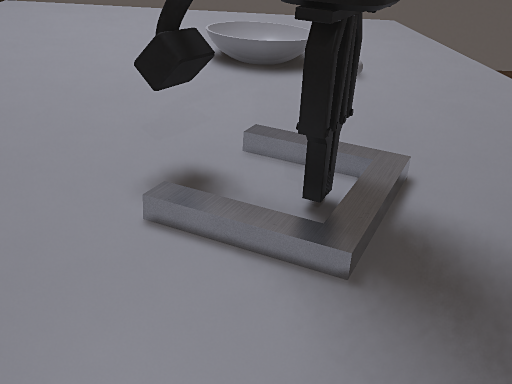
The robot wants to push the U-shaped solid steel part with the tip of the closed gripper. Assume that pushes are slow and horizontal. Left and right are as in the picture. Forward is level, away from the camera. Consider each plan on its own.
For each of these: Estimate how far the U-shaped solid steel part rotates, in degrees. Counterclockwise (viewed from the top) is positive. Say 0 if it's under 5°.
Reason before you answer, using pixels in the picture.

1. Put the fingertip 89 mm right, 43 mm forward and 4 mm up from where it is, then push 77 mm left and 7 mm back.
Center of mass: (313, 189)
Path: (437, 168) to (330, 166)
Looking along the push, its line passes 31 mm right of the center of mass.
Pushing on the right turns it counterclockwise.
Answer: 20

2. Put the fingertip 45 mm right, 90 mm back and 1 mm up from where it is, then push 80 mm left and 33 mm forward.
Center of mass: (313, 189)
Path: (428, 277) to (263, 234)
Looking along the push, its line passes 68 mm left of the center of mass.
Pushing on the left turns it clockwise.
Answer: -24

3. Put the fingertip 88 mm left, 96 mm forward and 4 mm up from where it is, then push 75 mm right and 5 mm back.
Center of mass: (313, 189)
Path: (193, 129) to (288, 137)
Looking along the push, its line passes 88 mm left of the center of mass.
Pushing on the left turns it clockwise.
Answer: -14

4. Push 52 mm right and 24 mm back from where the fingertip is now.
Center of mass: (313, 189)
Path: (317, 193) to (407, 215)
Looking along the push, its line passes 2 mm right of the center of mass.
That leaves almost no lever to turn it.
Answer: 0

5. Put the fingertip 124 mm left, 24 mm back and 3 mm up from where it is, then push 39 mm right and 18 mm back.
Center of mass: (313, 189)
Path: (111, 194) to (173, 212)
Looking along the push, its line passes 75 mm right of the center of mass.
Pushing on the right turns it counterclockwise.
Answer: 9

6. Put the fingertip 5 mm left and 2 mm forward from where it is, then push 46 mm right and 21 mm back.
Center of mass: (313, 189)
Path: (308, 192) to (387, 211)
Looking along the push, its line passes 2 mm right of the center of mass.
That leaves almost no lever to turn it.
Answer: 0
